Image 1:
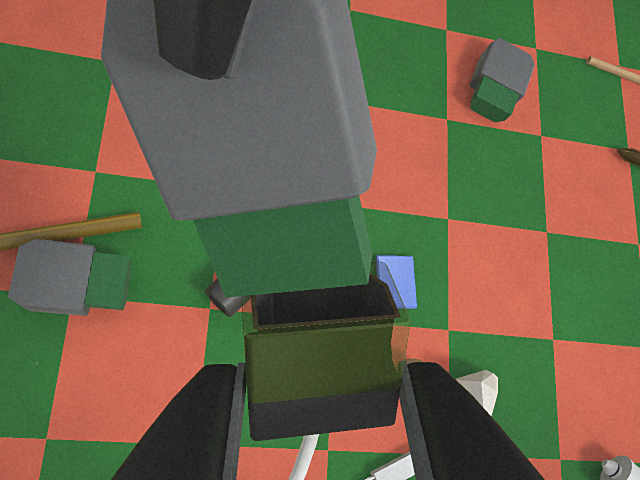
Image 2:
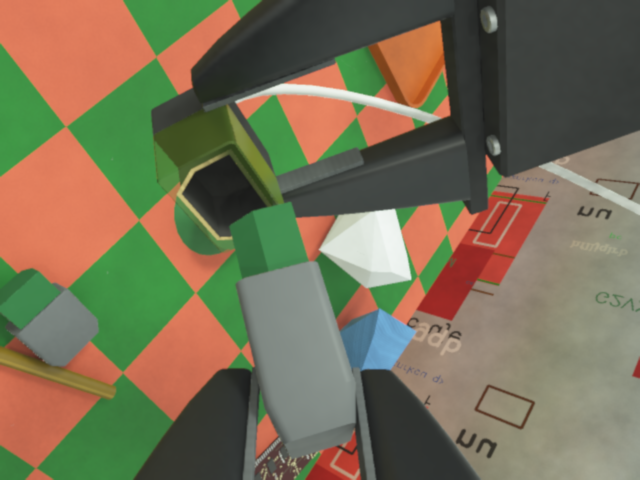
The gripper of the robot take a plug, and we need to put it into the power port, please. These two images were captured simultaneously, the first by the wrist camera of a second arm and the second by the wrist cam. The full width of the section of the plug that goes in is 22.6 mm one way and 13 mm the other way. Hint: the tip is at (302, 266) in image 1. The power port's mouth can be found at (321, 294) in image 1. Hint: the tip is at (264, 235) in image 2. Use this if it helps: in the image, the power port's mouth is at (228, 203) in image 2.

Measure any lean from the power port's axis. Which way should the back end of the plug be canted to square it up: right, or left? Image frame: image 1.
It should be canted right.
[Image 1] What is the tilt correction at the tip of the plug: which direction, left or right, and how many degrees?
Left, 15.2°
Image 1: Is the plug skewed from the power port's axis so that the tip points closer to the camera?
yes
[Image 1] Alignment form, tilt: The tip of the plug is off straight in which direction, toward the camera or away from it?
The tip is off straight by 1.5° toward the camera.
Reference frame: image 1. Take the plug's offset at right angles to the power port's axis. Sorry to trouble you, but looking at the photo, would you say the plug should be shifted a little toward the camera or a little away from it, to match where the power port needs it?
away
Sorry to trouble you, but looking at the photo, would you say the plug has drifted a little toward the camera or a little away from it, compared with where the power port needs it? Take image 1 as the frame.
toward
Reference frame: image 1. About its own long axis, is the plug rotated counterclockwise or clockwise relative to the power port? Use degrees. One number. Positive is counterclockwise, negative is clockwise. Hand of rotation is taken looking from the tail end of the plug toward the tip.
-18.0
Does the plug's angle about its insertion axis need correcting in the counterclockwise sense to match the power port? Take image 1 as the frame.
Yes.
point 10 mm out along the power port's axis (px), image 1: (323, 248)
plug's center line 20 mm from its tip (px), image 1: (267, 152)
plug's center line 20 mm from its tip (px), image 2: (287, 320)
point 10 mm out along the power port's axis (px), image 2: (234, 234)
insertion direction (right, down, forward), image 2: [-0.26, -0.71, 0.66]
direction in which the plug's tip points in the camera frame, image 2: [-0.28, -0.86, 0.44]
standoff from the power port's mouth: 10.1 mm
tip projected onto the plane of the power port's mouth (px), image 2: (256, 204)
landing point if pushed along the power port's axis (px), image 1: (302, 314)
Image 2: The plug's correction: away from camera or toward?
Toward the camera.
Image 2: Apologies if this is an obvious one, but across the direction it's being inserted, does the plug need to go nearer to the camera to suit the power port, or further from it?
nearer
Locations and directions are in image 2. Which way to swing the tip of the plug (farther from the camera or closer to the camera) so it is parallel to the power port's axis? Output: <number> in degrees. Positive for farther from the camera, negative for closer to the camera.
+15.3
